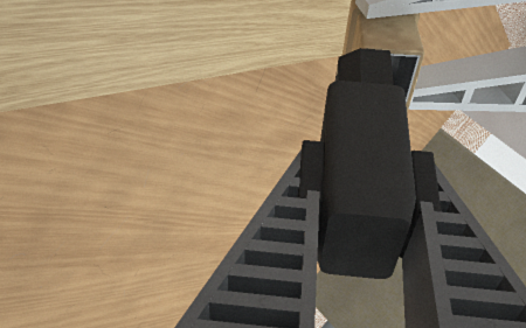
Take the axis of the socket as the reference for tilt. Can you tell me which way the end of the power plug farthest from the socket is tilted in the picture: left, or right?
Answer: Left
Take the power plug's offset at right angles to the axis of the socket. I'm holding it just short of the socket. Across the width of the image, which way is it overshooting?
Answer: To the left.
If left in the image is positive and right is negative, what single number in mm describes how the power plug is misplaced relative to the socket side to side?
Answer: +7 mm
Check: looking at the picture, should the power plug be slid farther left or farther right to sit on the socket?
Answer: Farther right
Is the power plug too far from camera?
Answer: No
